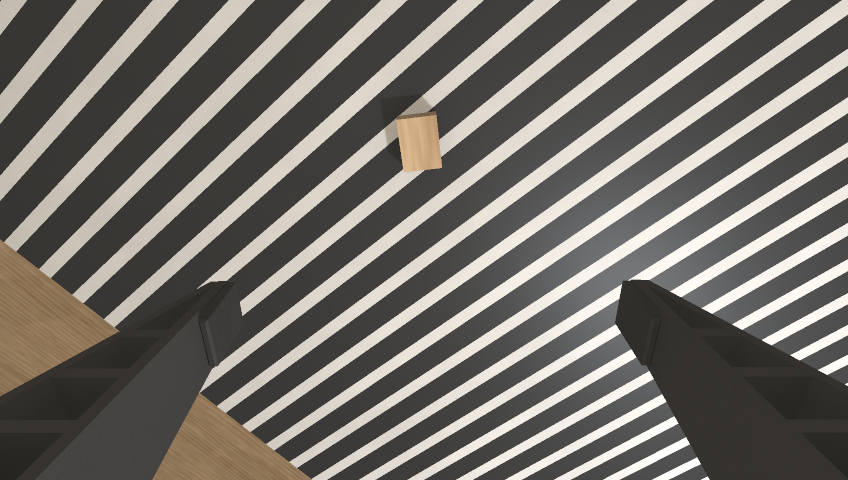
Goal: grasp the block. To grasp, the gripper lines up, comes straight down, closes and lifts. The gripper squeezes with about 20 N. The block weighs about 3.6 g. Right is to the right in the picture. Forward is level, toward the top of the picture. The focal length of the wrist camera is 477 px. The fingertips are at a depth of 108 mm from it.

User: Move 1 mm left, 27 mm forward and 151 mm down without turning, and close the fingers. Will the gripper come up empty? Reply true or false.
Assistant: true

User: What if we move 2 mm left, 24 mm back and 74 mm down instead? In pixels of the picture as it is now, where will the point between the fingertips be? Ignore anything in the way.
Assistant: [423, 254]

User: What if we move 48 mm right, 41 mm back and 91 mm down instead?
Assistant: [539, 271]

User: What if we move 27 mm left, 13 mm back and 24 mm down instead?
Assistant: [333, 294]

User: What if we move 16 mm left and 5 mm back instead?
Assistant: [358, 321]

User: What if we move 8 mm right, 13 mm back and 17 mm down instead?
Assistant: [459, 309]

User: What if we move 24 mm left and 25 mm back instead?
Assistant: [329, 390]

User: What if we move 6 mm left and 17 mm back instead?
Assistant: [405, 363]

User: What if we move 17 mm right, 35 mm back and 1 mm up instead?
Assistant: [496, 422]
